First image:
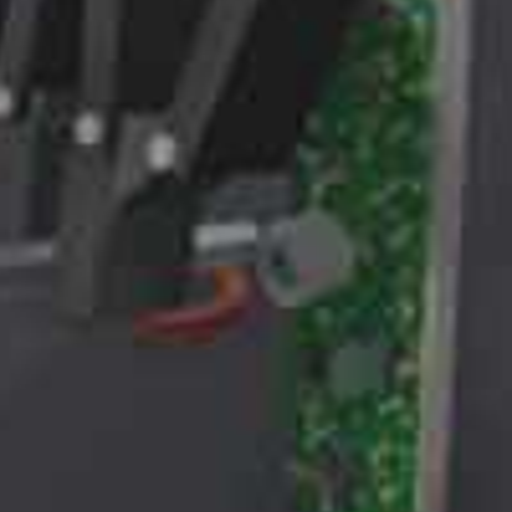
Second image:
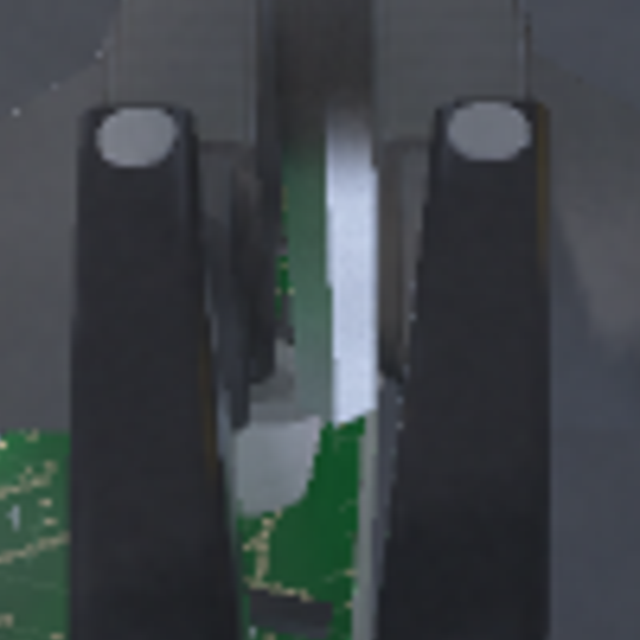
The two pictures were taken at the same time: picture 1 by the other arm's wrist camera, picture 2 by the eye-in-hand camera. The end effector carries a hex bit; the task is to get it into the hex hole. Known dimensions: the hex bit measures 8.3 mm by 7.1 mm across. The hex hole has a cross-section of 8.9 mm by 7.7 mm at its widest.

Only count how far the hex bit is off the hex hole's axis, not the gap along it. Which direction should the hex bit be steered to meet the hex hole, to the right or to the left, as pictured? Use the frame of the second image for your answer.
It should be steered to the left.
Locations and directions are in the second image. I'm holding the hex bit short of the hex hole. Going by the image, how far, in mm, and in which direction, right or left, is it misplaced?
8.1 mm, right
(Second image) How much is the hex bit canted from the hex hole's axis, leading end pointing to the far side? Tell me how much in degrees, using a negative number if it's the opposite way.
18.8
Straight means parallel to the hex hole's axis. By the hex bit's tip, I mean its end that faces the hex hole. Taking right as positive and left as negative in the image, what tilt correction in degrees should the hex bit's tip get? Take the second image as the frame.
-10.9°
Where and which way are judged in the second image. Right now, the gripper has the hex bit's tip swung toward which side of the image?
Right
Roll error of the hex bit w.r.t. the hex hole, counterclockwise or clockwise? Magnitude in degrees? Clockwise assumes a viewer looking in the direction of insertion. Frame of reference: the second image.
Can't tell exactly from this view: somewhere between 15.0° clockwise and 16.0° counterclockwise. I'd look again from closer, or from another side.
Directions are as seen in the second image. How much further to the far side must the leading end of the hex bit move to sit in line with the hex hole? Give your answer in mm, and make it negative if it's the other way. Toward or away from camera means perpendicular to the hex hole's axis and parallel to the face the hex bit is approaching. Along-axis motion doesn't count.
1.4
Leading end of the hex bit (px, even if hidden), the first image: (248, 244)
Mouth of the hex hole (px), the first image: (280, 267)
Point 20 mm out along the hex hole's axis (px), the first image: (188, 301)
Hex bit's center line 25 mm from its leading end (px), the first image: (154, 254)
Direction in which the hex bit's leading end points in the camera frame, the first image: [0.67, -0.01, 0.74]
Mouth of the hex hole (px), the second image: (253, 377)
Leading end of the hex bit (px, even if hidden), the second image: (337, 393)
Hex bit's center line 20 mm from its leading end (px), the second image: (331, 248)
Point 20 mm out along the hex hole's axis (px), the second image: (293, 196)
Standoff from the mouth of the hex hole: 1.4 mm
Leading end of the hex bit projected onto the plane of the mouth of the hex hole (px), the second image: (334, 405)
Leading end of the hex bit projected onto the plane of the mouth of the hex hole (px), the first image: (254, 242)
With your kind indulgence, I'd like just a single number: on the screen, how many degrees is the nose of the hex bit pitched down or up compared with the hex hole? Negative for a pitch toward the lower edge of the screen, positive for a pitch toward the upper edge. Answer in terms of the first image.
-7.9°
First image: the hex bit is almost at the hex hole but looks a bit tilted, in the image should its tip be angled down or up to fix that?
its tip should be angled up.
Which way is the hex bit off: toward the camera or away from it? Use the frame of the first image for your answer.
Away from the camera, 5.6 mm.
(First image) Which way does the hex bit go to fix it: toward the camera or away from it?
Toward the camera, 5.6 mm.
